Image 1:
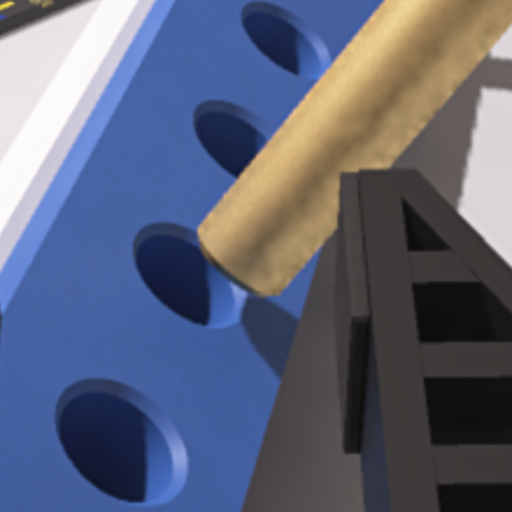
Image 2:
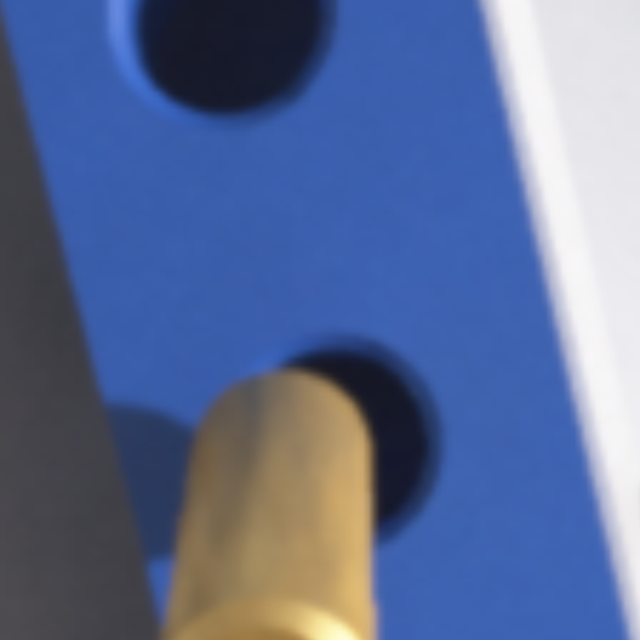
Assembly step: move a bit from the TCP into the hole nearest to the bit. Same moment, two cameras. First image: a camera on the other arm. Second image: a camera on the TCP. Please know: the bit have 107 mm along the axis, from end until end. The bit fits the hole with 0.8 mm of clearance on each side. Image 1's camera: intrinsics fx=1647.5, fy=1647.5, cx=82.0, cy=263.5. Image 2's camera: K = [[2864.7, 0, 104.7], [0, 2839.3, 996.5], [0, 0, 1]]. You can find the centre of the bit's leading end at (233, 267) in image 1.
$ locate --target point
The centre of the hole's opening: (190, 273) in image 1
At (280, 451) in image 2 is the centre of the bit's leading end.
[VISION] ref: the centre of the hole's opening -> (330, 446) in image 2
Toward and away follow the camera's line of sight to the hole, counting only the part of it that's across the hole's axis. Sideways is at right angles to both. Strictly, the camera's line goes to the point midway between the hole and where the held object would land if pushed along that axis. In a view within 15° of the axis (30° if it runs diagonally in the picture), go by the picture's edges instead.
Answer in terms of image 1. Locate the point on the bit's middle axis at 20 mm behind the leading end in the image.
(340, 139)

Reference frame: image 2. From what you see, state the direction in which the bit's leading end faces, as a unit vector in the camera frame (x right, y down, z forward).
[0.07, -0.47, 0.88]

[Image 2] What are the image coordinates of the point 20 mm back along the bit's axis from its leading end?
(274, 544)

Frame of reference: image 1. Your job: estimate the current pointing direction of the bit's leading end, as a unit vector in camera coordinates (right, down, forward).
[-0.58, 0.73, 0.36]

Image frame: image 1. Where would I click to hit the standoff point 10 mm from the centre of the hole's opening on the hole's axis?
(235, 220)

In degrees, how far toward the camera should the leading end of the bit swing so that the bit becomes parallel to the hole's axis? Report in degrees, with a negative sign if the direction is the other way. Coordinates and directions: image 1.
-17

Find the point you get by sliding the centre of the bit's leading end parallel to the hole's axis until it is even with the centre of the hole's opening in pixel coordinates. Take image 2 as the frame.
(283, 451)

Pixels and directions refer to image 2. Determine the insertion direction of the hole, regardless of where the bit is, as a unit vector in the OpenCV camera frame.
[0.11, -0.19, 0.98]

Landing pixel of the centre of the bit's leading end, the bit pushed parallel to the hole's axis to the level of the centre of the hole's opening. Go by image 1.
(212, 291)

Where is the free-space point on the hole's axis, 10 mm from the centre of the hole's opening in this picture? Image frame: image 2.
(325, 446)

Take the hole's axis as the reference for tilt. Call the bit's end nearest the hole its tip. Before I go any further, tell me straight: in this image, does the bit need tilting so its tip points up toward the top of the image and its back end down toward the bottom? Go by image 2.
No

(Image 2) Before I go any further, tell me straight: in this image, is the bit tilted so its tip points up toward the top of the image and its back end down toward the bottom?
Yes

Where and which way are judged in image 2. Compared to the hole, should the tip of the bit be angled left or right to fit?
Right.
